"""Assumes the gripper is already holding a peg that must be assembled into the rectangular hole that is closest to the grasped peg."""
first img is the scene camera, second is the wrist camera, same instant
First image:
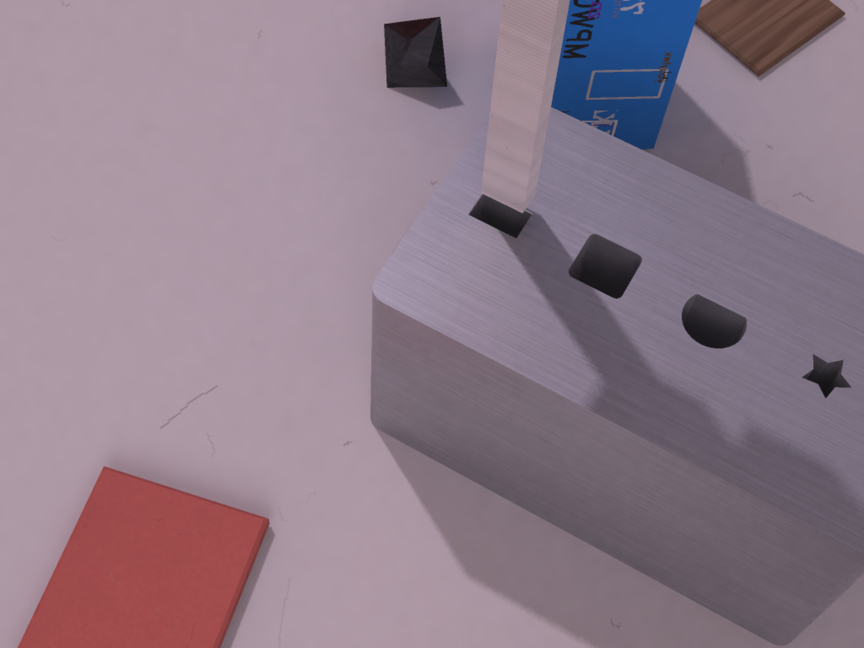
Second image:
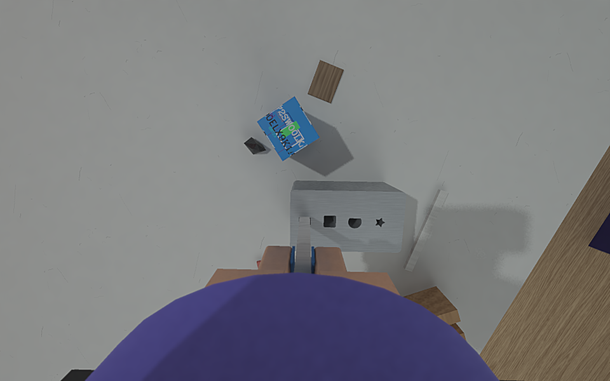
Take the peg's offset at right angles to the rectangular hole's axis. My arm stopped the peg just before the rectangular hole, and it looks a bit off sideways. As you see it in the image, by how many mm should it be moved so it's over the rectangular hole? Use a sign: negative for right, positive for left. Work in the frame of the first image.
+0.6 mm

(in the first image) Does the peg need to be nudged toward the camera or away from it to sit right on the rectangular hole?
Toward it
